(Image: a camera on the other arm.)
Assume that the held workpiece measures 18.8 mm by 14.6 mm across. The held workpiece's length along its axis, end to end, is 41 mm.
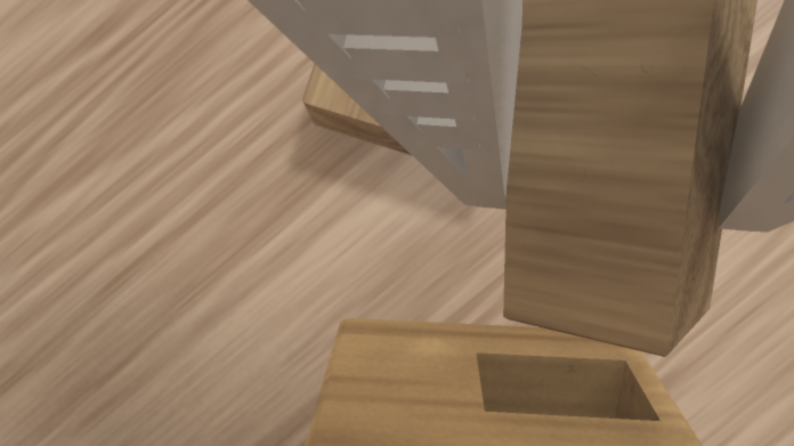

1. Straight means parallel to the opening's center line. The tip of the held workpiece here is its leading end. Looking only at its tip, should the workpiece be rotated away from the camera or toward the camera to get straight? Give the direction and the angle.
Toward the camera, 2°

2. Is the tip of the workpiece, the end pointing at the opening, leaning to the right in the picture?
Yes

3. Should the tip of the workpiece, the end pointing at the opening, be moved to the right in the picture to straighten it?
No

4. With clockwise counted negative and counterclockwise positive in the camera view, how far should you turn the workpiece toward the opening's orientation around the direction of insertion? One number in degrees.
+35°

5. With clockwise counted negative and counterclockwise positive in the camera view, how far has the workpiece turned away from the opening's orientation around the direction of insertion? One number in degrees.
-35°

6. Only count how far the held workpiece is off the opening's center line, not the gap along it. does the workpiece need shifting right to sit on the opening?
no

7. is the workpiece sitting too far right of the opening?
yes

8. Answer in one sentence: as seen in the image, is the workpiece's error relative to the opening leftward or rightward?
Its error is rightward.

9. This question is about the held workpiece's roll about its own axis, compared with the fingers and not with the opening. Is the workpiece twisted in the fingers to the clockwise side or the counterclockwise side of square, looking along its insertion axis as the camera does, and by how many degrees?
the clockwise side, 23 degrees

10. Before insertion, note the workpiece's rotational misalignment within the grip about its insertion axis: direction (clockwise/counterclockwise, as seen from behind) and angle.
Clockwise, 23°
